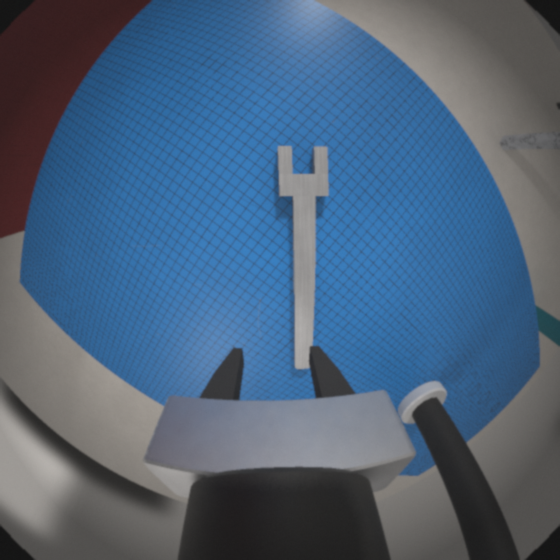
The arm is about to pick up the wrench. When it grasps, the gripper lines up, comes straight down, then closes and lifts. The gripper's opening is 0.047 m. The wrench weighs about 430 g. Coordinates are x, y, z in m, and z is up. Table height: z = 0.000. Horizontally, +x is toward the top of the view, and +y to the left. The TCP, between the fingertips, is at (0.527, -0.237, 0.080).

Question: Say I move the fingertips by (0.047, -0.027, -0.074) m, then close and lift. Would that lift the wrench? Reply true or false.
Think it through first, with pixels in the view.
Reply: Open fingertips: (278, 262) and (328, 261)
Their height above the table: 0.006 m
Way in: clear.
The fingers overlap it by 0.005 m from their tips.
Width at the pads: 0.018 m
Once gripped, the pads press on it head-on.
Weight: about 430 g
Center of mass: (304, 261), 0.000 m horizontally from the middle of where it's gripped
The pads can hold that.
Answer: true

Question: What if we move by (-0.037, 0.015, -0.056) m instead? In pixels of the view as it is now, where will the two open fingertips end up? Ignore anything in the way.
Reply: (237, 349) and (284, 348)

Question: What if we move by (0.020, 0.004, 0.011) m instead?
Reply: (232, 341) and (307, 340)

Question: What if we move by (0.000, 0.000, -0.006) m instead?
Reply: (244, 350) and (308, 348)

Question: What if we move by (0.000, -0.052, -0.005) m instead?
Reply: (315, 349) and (373, 344)

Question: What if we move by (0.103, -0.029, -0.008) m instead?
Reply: (284, 202) and (360, 204)

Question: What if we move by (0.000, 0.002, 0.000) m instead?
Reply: (240, 355) and (305, 354)

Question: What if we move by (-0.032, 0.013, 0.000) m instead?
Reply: (230, 385) and (290, 385)

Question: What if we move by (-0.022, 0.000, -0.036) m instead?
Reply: (249, 349) and (302, 348)
